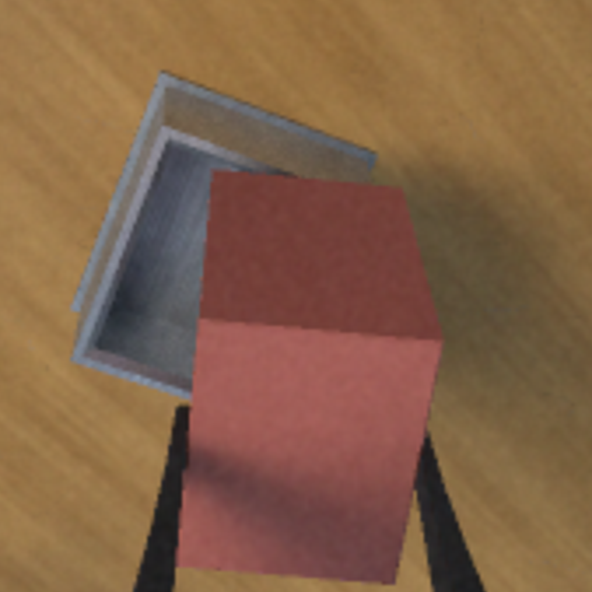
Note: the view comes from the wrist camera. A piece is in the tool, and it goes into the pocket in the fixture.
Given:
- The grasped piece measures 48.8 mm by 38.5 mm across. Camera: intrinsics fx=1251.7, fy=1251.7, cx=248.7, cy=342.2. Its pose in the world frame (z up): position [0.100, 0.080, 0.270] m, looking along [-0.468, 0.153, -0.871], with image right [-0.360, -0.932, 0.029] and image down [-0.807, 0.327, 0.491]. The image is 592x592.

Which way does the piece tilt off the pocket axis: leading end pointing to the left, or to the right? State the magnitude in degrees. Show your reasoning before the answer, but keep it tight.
Leading end at (293, 285)
50 mm back along its center line: (300, 411)
If it were straight, that would be at (310, 414)
The difference has a component of 9.9 px to the left
At about 5.69 px/mm, that's 9.9 / 5.69 = 1.7 mm
Its tail end leans asin(1.7 / 50) = 2° that way, so its leading end points to the right
So: right, 2 degrees

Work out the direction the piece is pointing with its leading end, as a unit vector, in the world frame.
[-0.02, -0.03, -1.00]

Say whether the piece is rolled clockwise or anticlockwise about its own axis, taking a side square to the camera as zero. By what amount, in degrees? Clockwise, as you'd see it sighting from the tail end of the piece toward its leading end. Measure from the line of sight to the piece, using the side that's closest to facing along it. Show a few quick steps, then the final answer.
Across its leading end, its midline runs from (204, 277) to (381, 294)
Square to the camera, that would run from (204, 290) to (382, 280)
So it's rolled about 10° clockwise
So: clockwise, 10 degrees

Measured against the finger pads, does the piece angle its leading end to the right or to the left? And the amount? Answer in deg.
0 degrees

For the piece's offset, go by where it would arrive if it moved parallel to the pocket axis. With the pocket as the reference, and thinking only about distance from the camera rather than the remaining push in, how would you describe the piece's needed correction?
Further from the camera

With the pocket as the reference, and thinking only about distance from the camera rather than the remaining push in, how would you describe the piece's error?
Closer to the camera than the target

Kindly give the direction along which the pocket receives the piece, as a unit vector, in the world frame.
[0.00, 0.00, -1.00]

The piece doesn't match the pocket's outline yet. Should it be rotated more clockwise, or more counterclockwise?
It should be rotated more clockwise.

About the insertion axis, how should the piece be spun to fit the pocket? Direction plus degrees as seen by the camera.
CW 16°

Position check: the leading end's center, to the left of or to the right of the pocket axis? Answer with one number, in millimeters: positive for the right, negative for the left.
15.4

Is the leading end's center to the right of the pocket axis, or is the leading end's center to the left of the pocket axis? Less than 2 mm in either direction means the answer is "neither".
right

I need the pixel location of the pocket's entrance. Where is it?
(220, 286)

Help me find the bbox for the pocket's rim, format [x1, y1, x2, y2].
[93, 149, 355, 408]

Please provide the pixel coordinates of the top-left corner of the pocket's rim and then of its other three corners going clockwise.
(173, 149), (355, 216), (262, 408), (93, 352)

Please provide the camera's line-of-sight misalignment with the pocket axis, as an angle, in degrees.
27 degrees

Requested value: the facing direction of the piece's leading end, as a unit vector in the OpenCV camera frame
[0.01, -0.48, 0.88]

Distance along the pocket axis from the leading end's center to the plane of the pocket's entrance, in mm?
5.2 mm

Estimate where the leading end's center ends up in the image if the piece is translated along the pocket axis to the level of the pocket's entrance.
(291, 274)

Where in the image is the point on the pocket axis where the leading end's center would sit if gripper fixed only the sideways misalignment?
(221, 297)
